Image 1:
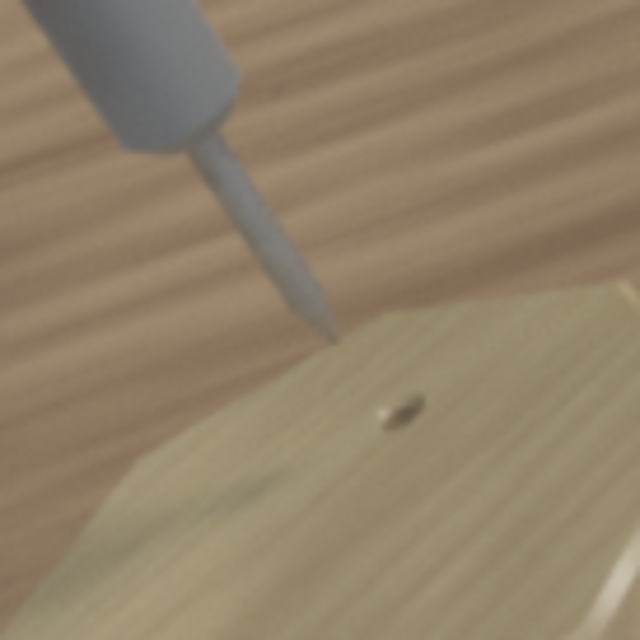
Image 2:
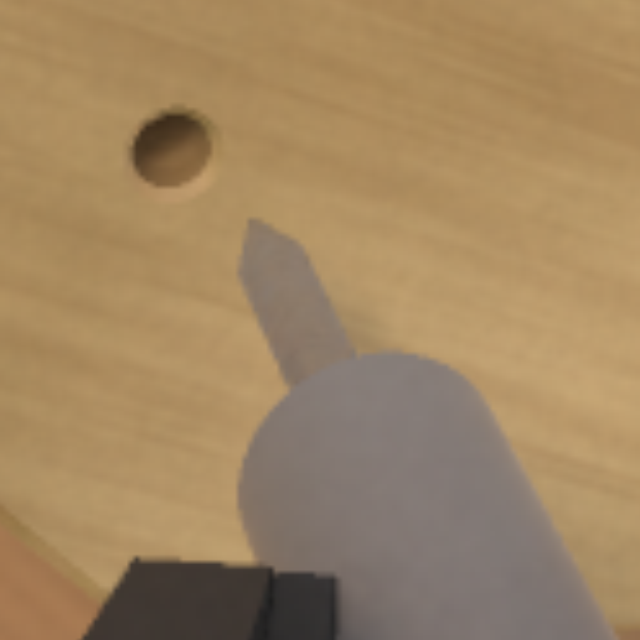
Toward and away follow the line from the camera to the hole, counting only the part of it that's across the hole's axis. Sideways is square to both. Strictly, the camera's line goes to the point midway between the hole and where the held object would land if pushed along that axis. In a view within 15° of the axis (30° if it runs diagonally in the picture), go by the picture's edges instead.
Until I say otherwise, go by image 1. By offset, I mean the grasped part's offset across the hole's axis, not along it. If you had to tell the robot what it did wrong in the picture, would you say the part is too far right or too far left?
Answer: I'd say it's too far left.
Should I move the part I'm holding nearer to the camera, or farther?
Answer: I should move it farther.
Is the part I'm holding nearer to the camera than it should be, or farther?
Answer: It's nearer than it should be.
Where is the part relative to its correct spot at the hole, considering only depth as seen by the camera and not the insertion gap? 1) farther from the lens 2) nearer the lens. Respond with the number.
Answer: 2
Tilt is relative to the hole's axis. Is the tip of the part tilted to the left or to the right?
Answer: The tip is tilted to the right.
